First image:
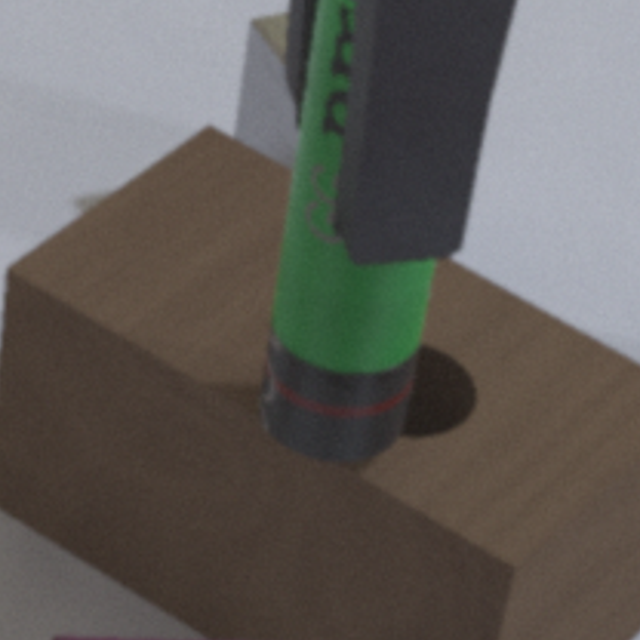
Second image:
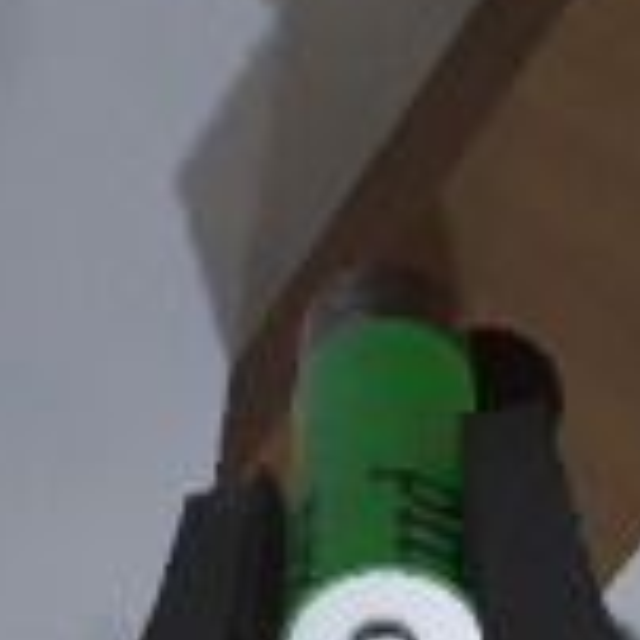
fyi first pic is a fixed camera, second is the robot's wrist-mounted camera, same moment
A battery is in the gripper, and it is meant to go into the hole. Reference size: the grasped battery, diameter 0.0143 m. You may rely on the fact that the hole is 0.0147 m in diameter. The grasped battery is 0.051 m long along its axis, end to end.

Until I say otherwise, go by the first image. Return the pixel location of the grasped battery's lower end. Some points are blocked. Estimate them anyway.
(330, 415)
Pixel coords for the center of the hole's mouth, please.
(403, 388)
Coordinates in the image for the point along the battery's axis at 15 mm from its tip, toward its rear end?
(351, 293)
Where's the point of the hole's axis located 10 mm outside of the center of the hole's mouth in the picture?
(418, 308)
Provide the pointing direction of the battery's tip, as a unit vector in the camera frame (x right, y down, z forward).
[-0.08, 0.65, 0.76]
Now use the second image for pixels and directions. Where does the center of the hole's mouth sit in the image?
(478, 402)
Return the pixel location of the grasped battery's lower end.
(384, 339)
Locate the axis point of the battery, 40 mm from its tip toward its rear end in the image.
(385, 580)
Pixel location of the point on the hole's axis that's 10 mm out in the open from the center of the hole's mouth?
(482, 455)
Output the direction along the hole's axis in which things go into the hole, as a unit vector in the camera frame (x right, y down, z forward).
[0.05, -0.44, 0.90]
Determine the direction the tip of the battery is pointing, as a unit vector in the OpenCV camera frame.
[0.05, -0.44, 0.90]
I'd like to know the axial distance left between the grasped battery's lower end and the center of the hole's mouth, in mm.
2.1 mm
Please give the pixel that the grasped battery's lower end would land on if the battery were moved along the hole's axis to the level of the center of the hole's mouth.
(384, 329)
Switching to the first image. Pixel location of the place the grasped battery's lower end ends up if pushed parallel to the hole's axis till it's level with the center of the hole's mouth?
(327, 432)
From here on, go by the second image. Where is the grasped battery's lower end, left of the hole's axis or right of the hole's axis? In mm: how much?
left, 7.7 mm
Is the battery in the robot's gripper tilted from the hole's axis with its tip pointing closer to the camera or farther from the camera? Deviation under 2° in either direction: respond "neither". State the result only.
neither
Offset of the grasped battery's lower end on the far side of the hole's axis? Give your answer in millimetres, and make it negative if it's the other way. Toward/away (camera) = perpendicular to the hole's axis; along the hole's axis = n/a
-7.4
